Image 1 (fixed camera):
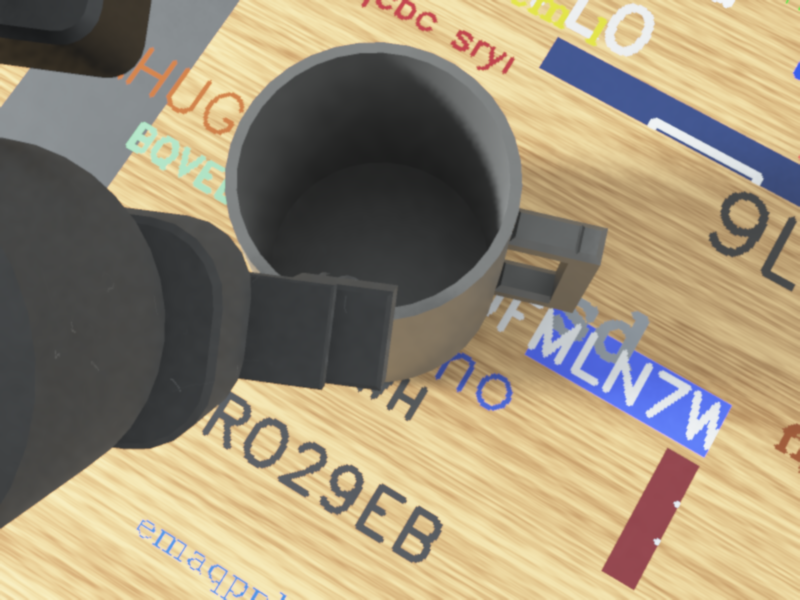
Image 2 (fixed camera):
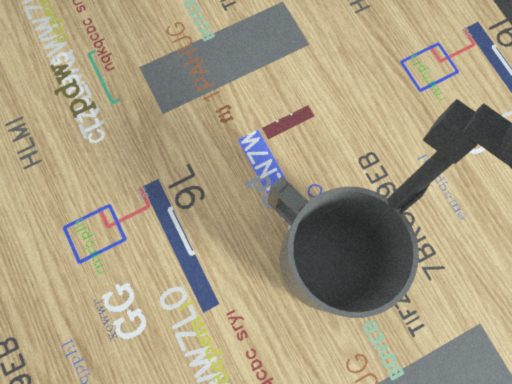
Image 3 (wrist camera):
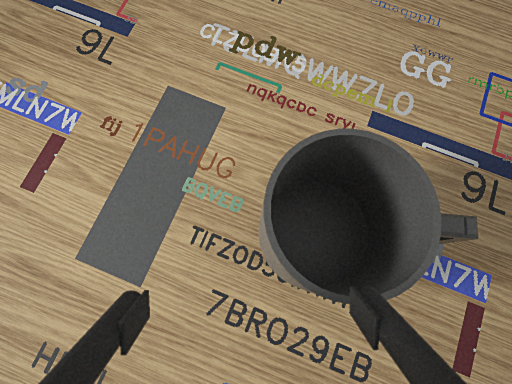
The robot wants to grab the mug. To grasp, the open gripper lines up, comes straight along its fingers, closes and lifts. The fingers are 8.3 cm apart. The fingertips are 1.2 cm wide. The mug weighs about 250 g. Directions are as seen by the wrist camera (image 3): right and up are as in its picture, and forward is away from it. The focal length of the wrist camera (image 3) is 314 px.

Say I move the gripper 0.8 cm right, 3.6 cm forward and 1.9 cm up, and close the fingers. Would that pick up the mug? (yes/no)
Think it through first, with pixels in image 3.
Open fingertips: [187, 243] and [343, 241]
Their height above the table: 7.3 cm
Way in: clear.
The fingers overlap it by 2.2 cm from their tips.
Width at the pads: 0.9 cm
Once gripped, the pads press on it about 10° from head-on.
Weight: about 250 g
Center of mass: [335, 226]
The pads can hold that.
Answer: yes

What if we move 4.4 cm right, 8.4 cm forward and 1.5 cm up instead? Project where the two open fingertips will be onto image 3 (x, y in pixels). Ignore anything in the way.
[255, 237] and [376, 236]

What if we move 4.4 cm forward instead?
[176, 275] and [325, 272]
